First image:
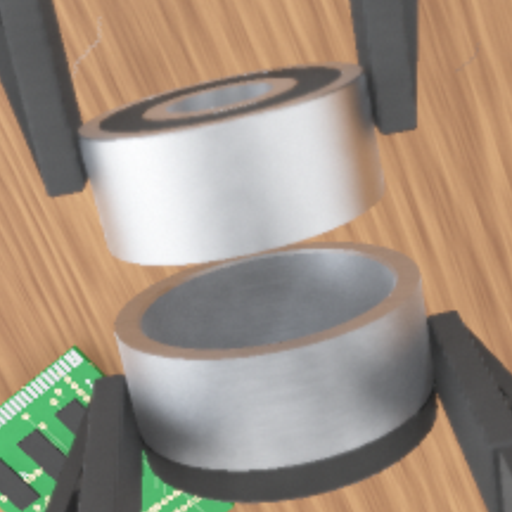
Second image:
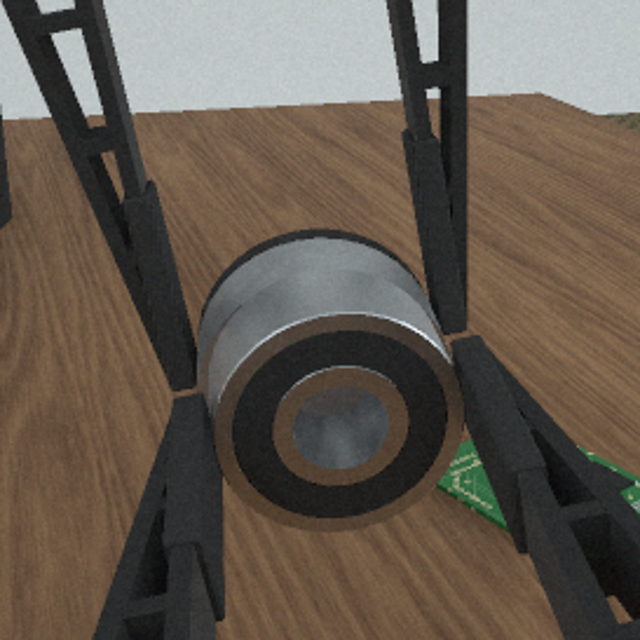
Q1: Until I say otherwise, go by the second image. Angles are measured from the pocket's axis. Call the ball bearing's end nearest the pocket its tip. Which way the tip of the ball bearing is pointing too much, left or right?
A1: It points too much to the left.
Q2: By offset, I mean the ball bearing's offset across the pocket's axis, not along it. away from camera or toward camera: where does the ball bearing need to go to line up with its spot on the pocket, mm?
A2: away from camera, 13 mm
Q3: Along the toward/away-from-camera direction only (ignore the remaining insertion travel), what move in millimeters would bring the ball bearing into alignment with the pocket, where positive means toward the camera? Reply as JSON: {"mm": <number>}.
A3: {"mm": -13}
